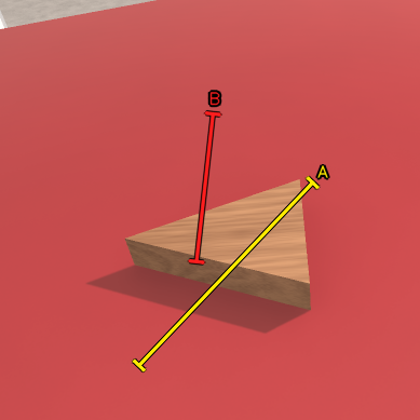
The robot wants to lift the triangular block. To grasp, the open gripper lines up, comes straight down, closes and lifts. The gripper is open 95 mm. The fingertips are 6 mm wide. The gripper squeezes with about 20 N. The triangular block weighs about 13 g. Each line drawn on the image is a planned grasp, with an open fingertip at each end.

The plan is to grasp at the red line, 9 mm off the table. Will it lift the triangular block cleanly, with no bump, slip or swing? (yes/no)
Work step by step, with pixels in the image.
Open fingertips: [213, 113] and [196, 261]
Way in: a finger hits the triangular block at [206, 256].
Answer: no
